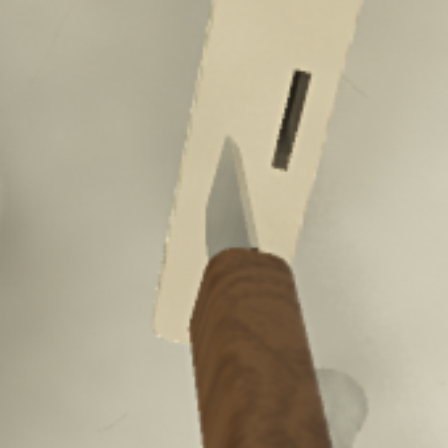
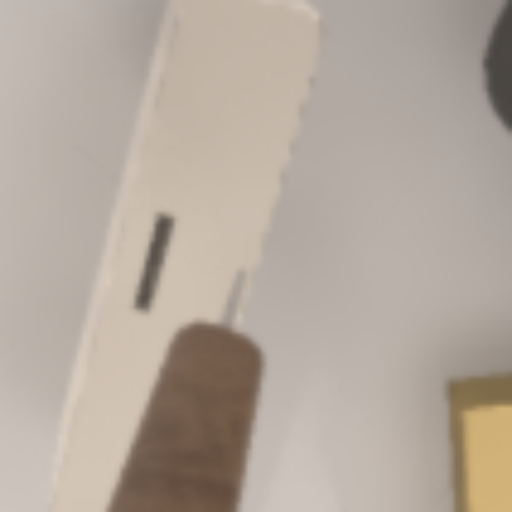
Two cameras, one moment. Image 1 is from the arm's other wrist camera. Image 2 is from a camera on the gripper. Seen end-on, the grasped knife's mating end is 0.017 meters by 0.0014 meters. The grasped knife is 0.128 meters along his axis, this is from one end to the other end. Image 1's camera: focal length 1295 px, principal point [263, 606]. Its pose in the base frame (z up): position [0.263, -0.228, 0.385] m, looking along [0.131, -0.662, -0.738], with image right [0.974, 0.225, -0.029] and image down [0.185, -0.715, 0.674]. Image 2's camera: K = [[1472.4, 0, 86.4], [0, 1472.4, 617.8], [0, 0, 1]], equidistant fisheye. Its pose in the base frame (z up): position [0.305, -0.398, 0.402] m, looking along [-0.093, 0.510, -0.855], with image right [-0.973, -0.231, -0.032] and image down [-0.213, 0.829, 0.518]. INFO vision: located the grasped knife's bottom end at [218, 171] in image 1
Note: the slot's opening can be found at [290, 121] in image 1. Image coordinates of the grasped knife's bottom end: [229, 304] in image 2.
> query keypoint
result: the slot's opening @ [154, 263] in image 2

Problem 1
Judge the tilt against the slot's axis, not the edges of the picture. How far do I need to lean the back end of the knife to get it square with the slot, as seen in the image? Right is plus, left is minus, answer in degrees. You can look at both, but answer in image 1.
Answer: -8°
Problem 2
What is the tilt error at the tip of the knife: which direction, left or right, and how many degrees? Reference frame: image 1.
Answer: Left, 8°
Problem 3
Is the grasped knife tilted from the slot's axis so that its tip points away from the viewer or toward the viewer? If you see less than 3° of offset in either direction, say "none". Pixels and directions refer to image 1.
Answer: none
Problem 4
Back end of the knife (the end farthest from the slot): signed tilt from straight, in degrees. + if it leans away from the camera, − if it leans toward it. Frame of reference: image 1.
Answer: 2°
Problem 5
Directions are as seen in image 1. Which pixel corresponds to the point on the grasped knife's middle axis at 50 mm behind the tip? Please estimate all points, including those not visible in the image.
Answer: [245, 332]
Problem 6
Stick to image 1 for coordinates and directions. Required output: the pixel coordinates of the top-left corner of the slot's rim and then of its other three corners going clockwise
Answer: [294, 68], [312, 73], [287, 171], [270, 167]
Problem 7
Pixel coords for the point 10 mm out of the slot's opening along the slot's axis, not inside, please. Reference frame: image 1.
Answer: [290, 143]
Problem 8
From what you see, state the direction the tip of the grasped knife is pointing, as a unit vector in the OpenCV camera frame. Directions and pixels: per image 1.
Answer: [-0.11, -0.70, 0.70]
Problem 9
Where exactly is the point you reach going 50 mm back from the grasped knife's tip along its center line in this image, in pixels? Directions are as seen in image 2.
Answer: [201, 405]
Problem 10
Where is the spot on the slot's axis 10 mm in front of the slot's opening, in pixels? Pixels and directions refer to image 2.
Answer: [154, 280]
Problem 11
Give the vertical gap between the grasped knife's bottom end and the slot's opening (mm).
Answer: 22 mm
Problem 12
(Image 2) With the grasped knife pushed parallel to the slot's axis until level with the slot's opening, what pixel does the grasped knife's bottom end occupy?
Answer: [222, 264]
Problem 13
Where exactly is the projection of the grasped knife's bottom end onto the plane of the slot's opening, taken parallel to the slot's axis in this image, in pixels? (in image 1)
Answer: [224, 121]
